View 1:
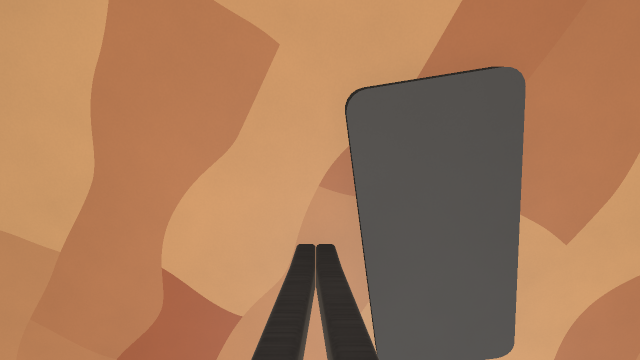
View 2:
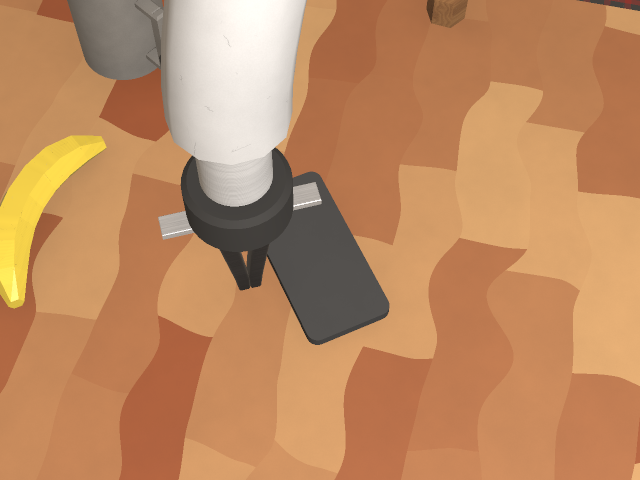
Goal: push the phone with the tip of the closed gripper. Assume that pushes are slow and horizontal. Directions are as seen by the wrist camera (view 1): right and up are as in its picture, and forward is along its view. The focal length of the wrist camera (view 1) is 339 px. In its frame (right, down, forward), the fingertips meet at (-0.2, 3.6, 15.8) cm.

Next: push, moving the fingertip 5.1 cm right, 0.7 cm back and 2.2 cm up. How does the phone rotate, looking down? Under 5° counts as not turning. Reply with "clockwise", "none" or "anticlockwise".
clockwise
